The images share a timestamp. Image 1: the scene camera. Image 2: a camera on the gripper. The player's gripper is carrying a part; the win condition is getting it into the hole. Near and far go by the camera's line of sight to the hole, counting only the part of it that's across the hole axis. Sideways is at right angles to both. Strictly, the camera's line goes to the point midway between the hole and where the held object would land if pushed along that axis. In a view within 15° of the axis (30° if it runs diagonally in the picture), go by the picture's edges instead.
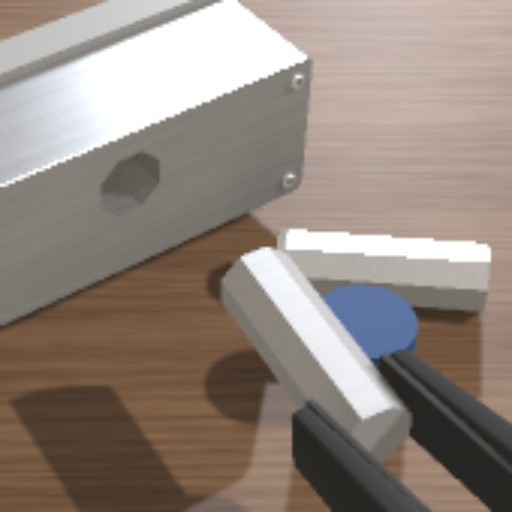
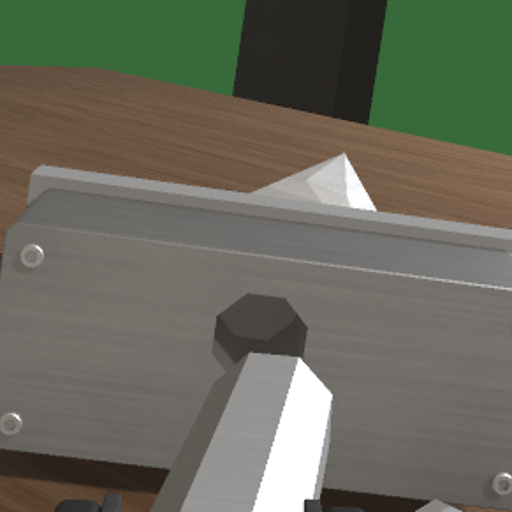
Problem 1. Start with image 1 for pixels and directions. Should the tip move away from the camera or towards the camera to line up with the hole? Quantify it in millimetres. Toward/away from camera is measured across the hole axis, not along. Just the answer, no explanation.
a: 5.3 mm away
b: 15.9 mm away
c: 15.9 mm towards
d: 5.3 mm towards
a

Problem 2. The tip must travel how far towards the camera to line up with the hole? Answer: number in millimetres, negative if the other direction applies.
-5.3

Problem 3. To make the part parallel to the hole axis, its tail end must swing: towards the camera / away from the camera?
away

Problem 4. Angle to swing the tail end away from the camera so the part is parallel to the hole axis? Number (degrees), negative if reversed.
4

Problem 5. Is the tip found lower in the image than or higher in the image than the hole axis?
higher

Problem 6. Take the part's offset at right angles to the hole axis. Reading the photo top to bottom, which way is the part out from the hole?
Toward the top

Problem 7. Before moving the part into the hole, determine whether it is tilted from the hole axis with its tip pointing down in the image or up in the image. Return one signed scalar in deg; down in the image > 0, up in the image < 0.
-9
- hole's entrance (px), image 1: x=130, y=184
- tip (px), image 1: x=254, y=277
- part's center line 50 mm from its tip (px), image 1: x=371, y=433
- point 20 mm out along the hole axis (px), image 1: x=180, y=230
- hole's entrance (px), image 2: x=259, y=340
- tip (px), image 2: x=271, y=412
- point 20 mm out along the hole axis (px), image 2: x=262, y=381
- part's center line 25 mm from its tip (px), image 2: x=242, y=502
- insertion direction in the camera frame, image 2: [-0.05, -0.09, 0.99]
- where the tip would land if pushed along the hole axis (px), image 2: x=262, y=306
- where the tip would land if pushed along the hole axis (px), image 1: x=129, y=164

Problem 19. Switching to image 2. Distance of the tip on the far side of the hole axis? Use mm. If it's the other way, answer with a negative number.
-6.2
